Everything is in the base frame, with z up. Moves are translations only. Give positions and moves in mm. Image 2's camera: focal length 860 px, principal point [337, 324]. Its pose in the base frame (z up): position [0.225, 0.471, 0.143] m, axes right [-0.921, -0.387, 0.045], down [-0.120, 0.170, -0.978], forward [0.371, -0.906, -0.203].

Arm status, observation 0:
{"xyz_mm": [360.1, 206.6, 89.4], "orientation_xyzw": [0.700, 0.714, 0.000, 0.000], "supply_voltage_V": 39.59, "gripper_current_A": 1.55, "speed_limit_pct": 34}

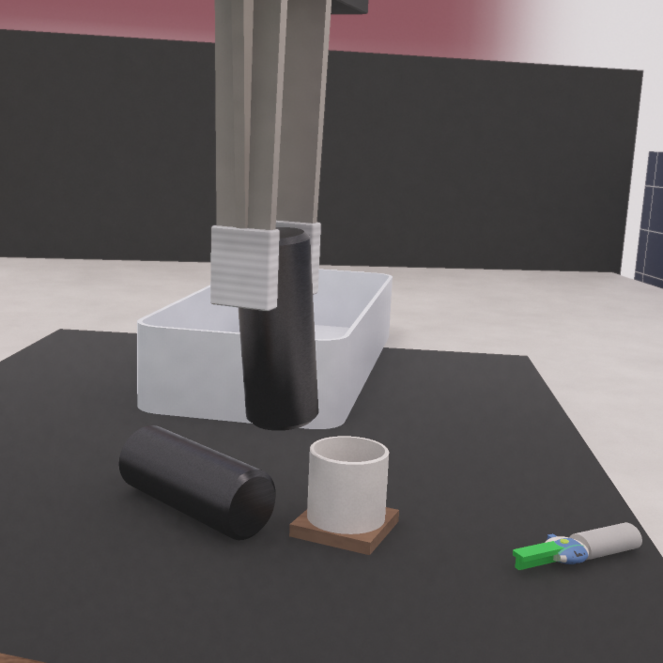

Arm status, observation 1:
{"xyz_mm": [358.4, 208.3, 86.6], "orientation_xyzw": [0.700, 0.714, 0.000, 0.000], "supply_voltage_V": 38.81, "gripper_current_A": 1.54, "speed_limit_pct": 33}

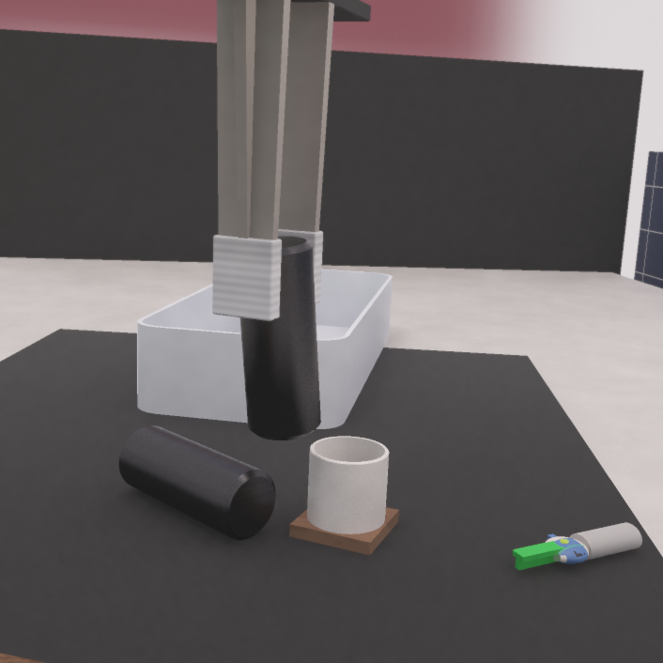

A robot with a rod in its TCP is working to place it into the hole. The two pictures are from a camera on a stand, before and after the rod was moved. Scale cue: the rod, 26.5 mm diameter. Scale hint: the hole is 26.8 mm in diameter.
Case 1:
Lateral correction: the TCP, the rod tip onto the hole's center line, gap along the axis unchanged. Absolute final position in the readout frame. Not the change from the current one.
[339.2, 192.1, 86.6]
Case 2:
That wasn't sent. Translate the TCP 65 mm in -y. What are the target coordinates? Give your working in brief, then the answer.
Now at [358.4, 208.3, 86.6]
Move by [0.0, -65.0, 0.0]
x: 358.4 + 0.0 = 358.4
y: 208.3 - 65.0 = 143.3
z: 86.6 + 0.0 = 86.6
Answer: [358.4, 143.3, 86.6]
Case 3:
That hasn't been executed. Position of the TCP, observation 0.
[360.1, 206.6, 89.4]
